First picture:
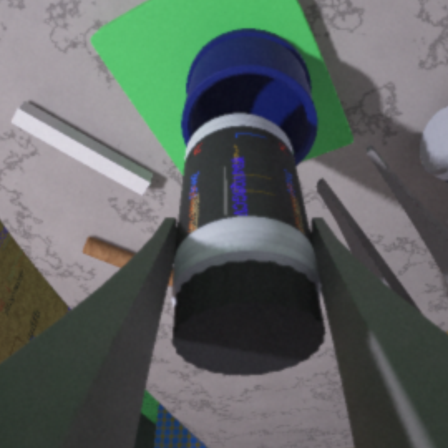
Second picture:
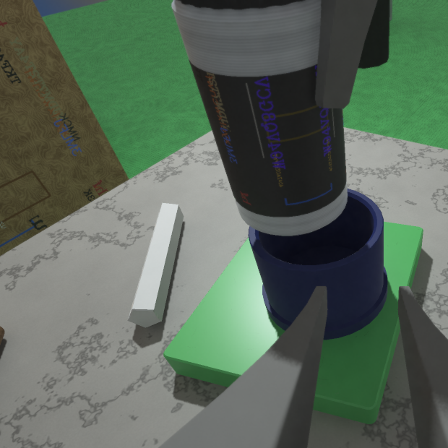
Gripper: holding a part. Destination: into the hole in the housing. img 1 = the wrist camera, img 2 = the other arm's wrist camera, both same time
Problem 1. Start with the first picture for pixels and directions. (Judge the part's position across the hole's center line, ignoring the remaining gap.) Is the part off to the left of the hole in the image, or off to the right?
It's off to the left.

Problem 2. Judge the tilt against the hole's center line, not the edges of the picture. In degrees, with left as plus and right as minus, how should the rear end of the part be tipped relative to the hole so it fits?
+2°

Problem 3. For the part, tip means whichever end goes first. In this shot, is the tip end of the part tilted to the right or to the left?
It's tilted to the left.

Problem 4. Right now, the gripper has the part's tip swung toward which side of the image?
Left

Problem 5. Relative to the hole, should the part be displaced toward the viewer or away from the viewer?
Toward the viewer

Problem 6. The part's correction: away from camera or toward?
Toward the camera.

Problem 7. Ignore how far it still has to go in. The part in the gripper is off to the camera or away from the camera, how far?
Away from the camera, 6 mm.
